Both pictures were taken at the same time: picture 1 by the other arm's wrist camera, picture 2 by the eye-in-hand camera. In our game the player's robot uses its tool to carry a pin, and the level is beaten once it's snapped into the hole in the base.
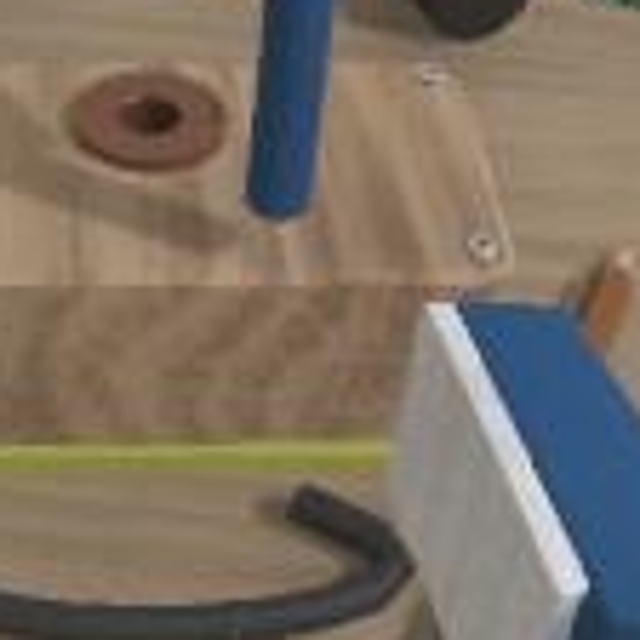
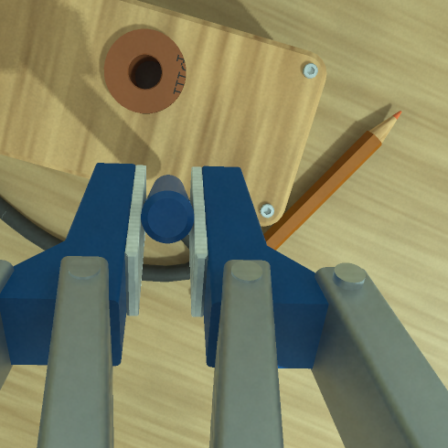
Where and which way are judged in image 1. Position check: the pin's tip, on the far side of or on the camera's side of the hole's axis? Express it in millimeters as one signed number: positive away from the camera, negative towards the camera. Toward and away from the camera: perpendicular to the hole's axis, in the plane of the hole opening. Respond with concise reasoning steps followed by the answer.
Tip at (276,207), hole at (149,114)
Gap along the axis ≈ 6.1 mm
Pushed straight in, it lands at (273,242)
Its miss has a component of 119.2 px towards the camera
Scale that way ≈ 4.25 px/mm
Offset = 119.2 / 4.25 = 28.0 mm
Answer: -28.0

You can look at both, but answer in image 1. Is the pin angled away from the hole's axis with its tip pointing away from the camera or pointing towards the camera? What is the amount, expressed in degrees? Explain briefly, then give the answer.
If it were straight, the pin would be seen about 52° from end-on
It's seen about 56° from end-on
Its rear end leans 56 - 52 = 4° away from the camera, so its tip points towards the camera
Answer: Towards, 4 degrees

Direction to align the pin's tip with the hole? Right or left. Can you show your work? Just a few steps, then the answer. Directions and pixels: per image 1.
Tip at (276,207), hole at (149,114)
Gap along the axis ≈ 6.1 mm
Pushed straight in, it lands at (273,242)
Its miss has a component of 130.9 px right
Scale that way ≈ 6.99 px/mm
Offset = 130.9 / 6.99 = 18.7 mm
Answer: Left

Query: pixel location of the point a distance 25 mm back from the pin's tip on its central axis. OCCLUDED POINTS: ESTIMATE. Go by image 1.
(294,47)

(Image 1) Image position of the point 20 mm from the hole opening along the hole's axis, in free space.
(153,1)

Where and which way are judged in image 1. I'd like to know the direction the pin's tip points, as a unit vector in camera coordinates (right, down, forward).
[0.01, 0.73, 0.68]

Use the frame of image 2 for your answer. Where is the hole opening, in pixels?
(144,71)

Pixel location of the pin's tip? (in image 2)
(168,190)

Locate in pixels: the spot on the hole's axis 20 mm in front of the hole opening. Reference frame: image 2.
(137,64)

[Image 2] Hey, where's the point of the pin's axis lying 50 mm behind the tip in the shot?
(167,209)

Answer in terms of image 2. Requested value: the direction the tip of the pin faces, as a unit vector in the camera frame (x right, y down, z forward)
[-0.04, -0.13, 0.99]

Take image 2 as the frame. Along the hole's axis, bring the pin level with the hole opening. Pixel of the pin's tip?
(169,188)
